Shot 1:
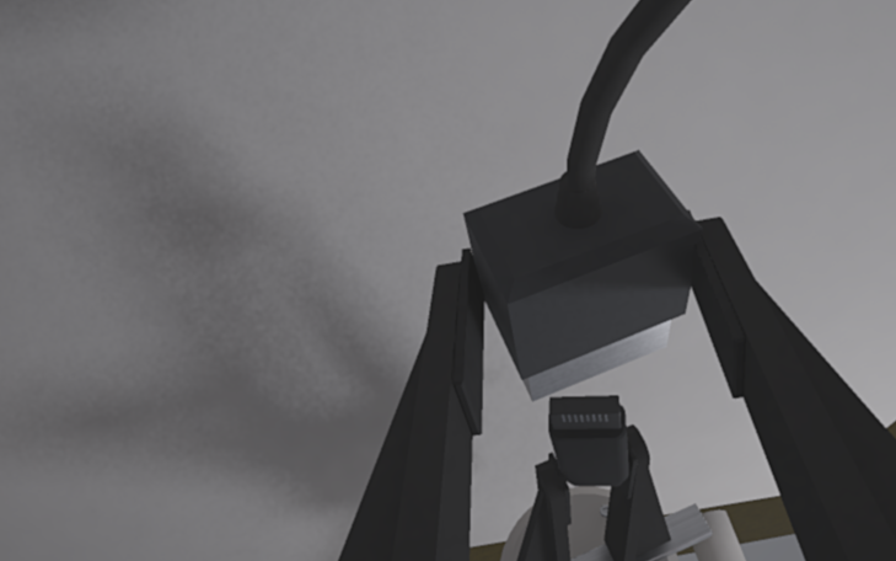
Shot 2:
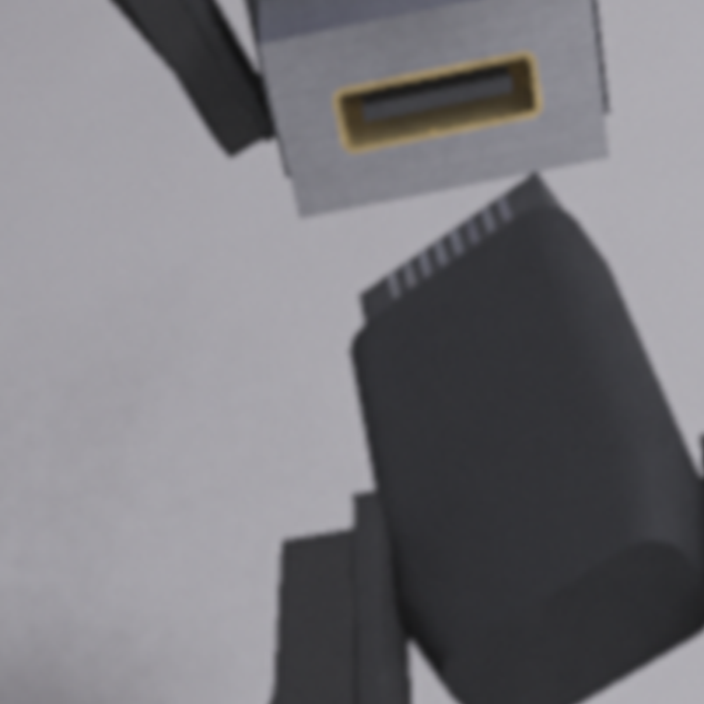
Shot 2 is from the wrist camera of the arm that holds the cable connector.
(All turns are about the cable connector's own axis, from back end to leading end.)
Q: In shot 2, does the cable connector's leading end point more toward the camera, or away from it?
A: away

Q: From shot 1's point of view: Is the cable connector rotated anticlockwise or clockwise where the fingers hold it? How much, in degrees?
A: 25° clockwise

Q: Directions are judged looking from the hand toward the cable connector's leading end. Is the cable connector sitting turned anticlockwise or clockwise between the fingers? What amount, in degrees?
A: 25° anticlockwise

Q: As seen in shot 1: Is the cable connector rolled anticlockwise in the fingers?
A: no

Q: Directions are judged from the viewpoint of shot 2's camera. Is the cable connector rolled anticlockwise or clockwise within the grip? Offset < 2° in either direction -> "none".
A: anticlockwise
